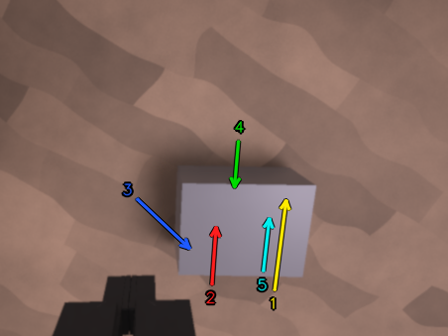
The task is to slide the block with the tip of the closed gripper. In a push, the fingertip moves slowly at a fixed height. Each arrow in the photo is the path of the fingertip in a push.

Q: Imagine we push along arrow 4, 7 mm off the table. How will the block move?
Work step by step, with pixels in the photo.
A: The push goes from [238, 141] to [234, 186].
In the photo, it goes mostly down.
The center of mass is at [236, 218]. Projected to the push's height, it's at [232, 210].
The push's line passes through the center of mass.
Pushing down, through the center of mass, slides it with almost no turn.
Answer: It slides along with almost no turn.
